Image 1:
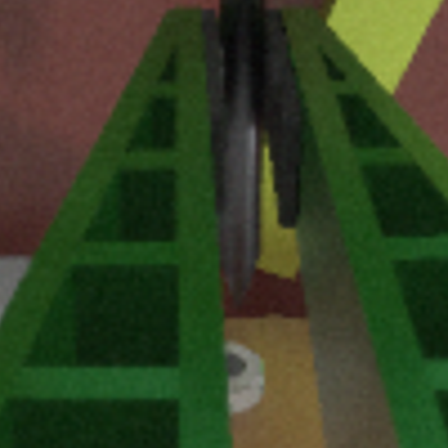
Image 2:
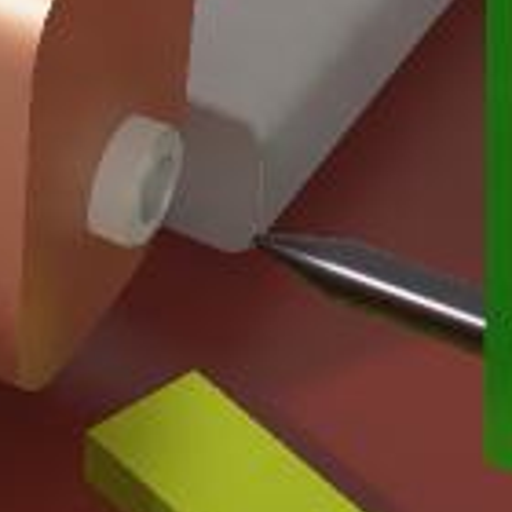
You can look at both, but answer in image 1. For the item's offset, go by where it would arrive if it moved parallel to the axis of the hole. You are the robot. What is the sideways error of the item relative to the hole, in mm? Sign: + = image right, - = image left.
+1.9 mm
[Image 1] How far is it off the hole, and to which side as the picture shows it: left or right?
1.9 mm to the right
